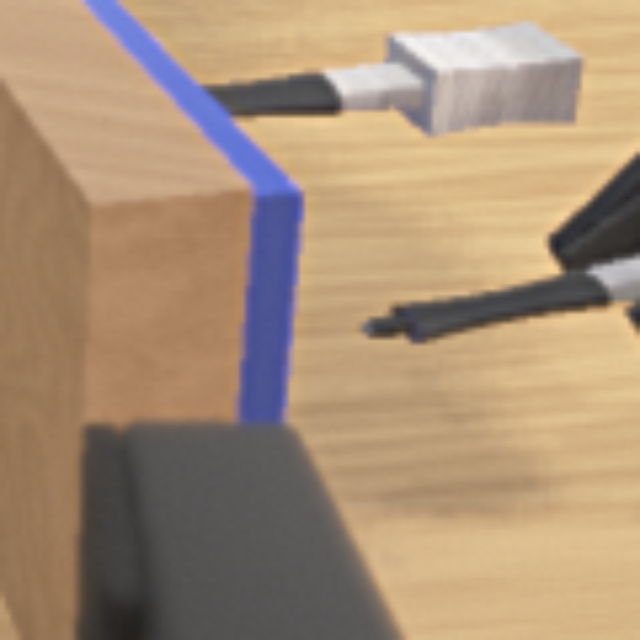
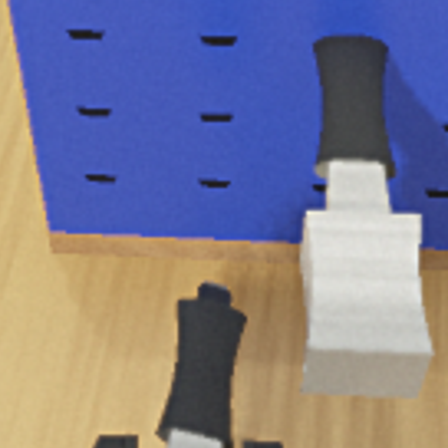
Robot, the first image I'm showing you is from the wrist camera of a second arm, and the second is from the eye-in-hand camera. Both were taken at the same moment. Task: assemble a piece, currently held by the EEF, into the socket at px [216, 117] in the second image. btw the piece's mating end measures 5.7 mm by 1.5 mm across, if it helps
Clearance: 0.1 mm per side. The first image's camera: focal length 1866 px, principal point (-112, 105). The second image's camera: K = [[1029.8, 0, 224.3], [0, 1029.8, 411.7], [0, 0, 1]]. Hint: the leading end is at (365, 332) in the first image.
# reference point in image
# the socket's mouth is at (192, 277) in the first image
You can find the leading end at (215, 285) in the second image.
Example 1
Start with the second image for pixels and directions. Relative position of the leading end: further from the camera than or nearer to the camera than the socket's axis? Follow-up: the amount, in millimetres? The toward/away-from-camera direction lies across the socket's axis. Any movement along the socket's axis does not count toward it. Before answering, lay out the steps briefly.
The second image: leading end at (215, 285), socket at (216, 117)
The first image: leading end at (365, 332), socket at (192, 277)
Let g be the gap along the axis, d the offset away from the second image's camera, and s the offset to the right in the second image
s ≈ 1.3 mm
In the second image it looks 25.8 mm out along the axis: 0.68 g + 0.74 d = 25.8
In the first image it looks 21.6 mm out along the axis: 0.94 g - 0.16 d - 0.29 s = 21.6
Solving: g = 25.3 mm, d = 11.6 mm
=> Further, 11.6 mm
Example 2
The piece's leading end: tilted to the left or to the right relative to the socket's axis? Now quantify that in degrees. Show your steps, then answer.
Leading end at (215, 285)
30 mm back along its center line: (196, 433)
If it were straight, that would be at (207, 447)
The difference has a component of 11.7 px to the left
At about 6.93 px/mm, that's 11.7 / 6.93 = 1.7 mm
Its tail end leans asin(1.7 / 30) = 3° that way, so its leading end points to the right
=> Right, 3 degrees
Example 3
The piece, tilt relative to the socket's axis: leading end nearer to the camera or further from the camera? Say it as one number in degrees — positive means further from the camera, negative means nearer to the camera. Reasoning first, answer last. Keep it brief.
If it were straight, the piece would be seen about 52° from end-on
It's seen about 45° from end-on
Its tail end leans 52 - 45 = 7° nearer to the camera, so its leading end points further from the camera
=> +7
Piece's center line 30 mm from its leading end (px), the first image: (579, 291)
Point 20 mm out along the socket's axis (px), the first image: (338, 261)
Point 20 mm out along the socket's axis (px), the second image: (211, 209)
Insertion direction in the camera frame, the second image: [0.03, -0.85, 0.52]
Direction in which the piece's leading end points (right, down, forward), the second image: [0.09, -0.78, 0.62]
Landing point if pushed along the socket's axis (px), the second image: (220, 170)
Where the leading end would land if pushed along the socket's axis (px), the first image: (184, 353)
